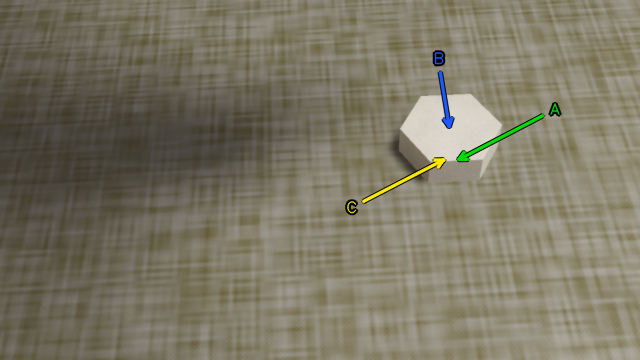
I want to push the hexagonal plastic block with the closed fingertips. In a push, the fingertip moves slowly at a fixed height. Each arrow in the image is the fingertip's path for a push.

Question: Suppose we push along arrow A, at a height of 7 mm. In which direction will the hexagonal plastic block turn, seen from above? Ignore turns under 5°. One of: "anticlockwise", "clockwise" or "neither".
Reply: clockwise
